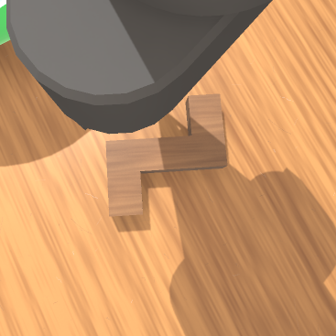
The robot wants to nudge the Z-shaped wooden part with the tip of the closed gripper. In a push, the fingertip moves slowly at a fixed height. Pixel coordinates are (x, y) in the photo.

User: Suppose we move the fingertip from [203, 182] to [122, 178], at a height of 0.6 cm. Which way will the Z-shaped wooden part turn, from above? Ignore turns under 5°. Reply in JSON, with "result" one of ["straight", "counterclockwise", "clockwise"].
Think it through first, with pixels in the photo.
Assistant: In the photo, it goes mostly left.
The center of mass is at [165, 155].
The push's line passes below the center of mass.
Pushing left, below the center of mass, turns it clockwise.
Answer: {"result": "clockwise"}
